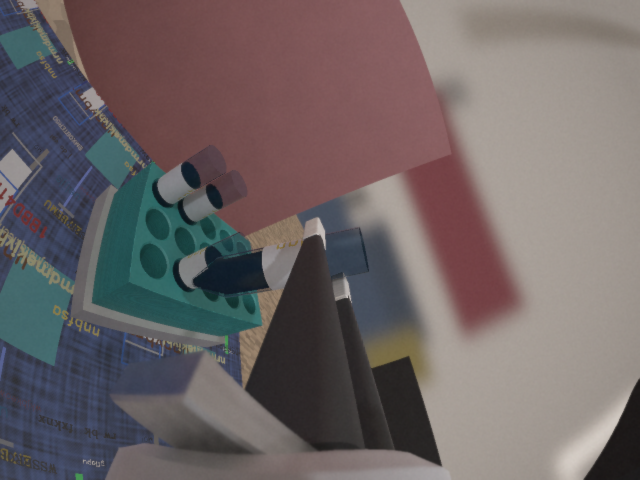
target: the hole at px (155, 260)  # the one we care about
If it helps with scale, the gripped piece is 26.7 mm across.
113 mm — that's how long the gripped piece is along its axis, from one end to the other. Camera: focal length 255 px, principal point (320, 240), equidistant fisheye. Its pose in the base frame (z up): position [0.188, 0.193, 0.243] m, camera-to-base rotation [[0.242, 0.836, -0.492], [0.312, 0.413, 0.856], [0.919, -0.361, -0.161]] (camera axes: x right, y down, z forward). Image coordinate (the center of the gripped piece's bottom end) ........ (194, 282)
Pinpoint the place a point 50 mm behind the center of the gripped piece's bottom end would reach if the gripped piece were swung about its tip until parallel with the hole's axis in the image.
(254, 257)
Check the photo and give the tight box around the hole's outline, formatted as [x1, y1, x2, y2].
[141, 243, 168, 278]
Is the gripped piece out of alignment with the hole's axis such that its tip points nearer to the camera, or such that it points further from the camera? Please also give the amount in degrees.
Nearer, 2°
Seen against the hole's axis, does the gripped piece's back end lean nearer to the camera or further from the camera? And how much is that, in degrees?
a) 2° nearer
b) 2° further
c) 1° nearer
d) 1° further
b
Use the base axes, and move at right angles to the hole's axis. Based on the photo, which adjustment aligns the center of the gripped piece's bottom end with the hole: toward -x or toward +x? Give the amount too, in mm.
-x, 22.8 mm
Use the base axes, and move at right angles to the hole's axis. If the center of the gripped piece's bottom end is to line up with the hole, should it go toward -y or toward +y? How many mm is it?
-y, 13.3 mm
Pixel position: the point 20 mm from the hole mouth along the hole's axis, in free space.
(171, 251)
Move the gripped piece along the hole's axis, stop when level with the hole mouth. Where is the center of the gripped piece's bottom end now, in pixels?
(166, 293)
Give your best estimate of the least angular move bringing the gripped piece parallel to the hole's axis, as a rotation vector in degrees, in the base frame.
[7, -7, 0]
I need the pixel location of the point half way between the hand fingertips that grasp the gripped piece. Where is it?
(328, 255)
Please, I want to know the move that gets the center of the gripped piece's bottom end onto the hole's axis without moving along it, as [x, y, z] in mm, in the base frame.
[-22.8, -13.3, 0.0]
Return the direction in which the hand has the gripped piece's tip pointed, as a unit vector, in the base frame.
[-0.11, -0.13, -0.99]
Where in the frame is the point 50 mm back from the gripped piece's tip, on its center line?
(260, 270)
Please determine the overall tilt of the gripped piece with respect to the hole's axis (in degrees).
10°
